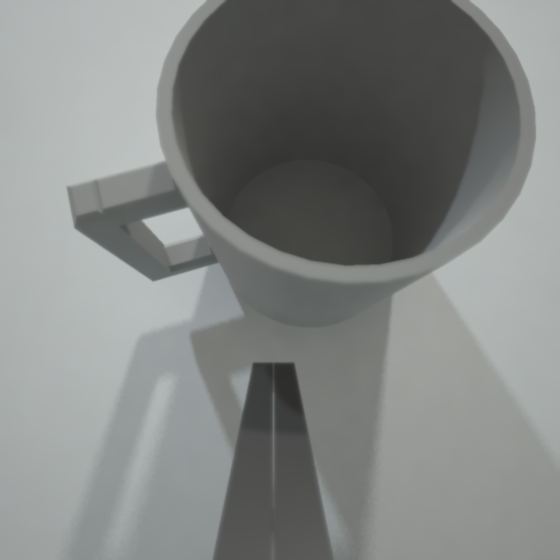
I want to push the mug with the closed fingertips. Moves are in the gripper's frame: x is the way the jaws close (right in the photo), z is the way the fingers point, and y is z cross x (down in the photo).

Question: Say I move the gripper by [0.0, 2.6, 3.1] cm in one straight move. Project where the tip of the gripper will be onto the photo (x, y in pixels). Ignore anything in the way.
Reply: [273, 369]

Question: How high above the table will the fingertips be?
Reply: 0.9 cm

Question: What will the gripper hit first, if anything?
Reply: Nothing
